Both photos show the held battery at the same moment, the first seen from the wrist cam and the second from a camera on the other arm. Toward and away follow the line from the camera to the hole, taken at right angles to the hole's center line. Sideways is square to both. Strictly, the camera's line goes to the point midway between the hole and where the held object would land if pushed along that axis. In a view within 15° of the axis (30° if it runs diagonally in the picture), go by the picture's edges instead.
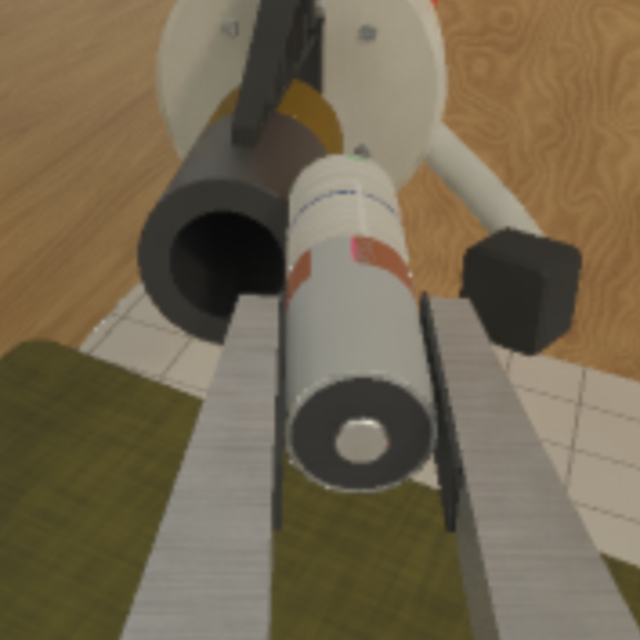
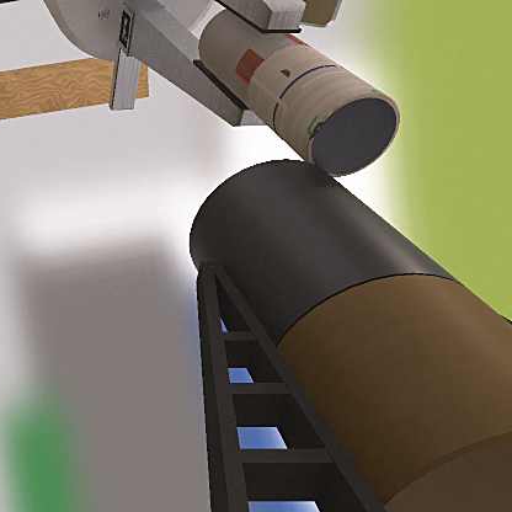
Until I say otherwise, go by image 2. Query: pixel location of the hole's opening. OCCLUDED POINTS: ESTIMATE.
(264, 229)

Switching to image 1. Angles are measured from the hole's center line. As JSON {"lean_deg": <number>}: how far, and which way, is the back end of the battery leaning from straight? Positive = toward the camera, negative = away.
{"lean_deg": -3}

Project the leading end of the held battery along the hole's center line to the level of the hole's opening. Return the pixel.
(343, 201)

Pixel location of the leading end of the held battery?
(342, 203)

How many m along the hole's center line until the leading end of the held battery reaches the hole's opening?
0.0012 m

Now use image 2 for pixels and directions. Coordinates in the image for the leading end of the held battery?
(353, 137)

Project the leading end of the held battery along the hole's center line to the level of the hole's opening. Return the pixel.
(356, 139)

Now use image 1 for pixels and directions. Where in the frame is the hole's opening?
(227, 266)

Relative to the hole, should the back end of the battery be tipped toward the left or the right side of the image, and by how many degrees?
Toward the left side, 6 degrees

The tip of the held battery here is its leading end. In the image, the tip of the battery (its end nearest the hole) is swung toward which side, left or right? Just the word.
left

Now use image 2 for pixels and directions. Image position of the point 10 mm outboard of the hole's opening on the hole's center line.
(248, 209)

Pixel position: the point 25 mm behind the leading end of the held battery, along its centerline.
(295, 91)

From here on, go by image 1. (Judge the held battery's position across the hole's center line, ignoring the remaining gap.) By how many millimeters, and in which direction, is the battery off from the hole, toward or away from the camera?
18.1 mm toward the camera

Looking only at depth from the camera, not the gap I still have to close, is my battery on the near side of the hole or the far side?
It's on the near side.

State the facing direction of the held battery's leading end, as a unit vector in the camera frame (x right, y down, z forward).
[0.01, -0.55, 0.84]

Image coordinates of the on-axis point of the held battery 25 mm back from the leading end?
(348, 273)

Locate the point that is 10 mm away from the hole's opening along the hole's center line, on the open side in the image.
(217, 289)

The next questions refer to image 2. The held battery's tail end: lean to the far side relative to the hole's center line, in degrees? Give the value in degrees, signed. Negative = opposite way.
-7

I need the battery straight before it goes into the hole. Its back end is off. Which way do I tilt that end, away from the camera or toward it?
Away from the camera.
